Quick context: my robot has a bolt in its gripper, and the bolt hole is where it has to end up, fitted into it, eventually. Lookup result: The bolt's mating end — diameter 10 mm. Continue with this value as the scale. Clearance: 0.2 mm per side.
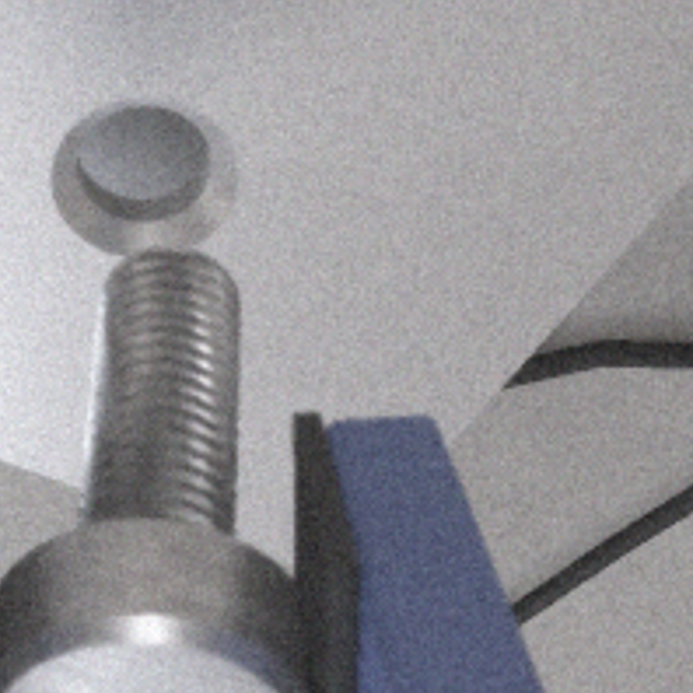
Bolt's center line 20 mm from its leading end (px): (159, 496)
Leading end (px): (170, 300)
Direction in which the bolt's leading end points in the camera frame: [0.03, -0.76, 0.65]
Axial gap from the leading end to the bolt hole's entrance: 17.4 mm
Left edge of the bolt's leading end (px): (101, 301)
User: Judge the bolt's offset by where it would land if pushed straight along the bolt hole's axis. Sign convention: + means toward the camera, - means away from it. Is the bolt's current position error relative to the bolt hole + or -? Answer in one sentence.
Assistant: The error is +.
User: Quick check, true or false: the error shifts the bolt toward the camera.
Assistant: True
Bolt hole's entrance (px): (145, 181)
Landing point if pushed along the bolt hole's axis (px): (159, 153)
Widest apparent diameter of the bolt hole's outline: 136 px
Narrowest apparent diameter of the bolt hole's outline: 116 px
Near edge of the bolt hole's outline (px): (140, 121)
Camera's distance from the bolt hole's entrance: 14.1 cm
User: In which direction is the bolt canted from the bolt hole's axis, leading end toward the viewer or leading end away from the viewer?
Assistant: Away
